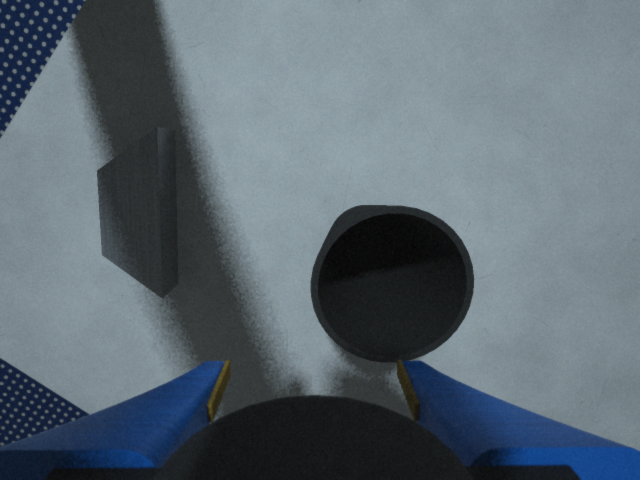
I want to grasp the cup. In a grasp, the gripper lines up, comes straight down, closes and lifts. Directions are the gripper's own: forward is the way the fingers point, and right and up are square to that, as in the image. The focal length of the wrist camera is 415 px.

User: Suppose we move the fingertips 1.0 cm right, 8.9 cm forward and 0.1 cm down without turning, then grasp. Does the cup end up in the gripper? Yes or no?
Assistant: Yes

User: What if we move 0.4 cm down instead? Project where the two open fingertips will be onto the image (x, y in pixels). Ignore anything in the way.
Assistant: (231, 380) and (396, 380)

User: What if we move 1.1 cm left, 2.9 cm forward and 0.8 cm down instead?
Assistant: (218, 348) and (352, 348)
